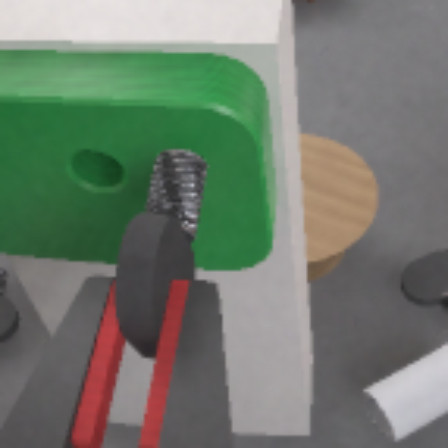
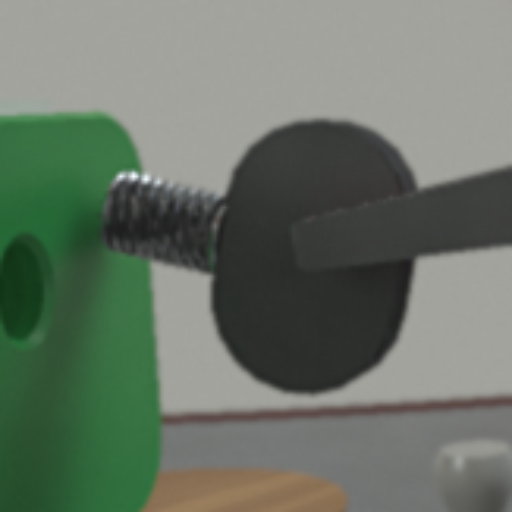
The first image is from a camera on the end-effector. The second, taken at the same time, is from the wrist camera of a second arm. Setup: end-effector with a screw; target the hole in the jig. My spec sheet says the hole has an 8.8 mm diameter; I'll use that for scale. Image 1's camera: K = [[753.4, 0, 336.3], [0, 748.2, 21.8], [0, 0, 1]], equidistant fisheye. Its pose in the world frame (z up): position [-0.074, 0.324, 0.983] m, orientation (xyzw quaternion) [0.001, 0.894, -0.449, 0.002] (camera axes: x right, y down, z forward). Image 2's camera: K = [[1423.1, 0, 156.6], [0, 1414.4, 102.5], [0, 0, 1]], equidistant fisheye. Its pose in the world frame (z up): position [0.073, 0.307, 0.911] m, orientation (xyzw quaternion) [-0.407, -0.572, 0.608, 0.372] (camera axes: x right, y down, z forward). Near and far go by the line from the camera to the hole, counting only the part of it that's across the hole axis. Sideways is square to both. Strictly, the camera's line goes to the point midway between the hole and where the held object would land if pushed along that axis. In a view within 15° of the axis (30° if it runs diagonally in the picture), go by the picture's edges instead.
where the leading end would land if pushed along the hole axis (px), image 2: (99, 212)
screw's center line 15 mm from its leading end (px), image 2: (260, 244)

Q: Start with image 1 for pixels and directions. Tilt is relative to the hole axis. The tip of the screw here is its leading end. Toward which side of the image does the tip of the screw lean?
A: Left
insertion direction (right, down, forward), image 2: [-0.91, 0.07, 0.41]
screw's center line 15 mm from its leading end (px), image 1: (165, 254)
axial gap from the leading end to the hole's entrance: 1.9 mm
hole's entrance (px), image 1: (96, 172)

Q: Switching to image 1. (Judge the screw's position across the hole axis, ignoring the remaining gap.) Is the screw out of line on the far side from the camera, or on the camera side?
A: On the camera side, 10.8 mm.

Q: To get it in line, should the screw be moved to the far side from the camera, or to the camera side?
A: To the far side from the camera, 10.8 mm.
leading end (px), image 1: (182, 160)
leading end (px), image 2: (117, 211)

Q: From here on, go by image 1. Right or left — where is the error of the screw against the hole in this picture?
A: Right

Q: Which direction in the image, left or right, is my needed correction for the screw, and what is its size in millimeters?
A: Left, 12.1 mm

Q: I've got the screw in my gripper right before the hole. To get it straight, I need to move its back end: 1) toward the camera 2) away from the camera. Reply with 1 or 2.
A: 1

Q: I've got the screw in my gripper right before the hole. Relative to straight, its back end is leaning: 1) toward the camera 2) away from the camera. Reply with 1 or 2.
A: 2
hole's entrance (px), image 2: (26, 291)
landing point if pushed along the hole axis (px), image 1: (184, 151)

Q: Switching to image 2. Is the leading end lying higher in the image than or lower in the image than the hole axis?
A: higher

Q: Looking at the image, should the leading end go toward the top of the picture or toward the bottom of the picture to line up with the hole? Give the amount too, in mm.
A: 7.1 mm down
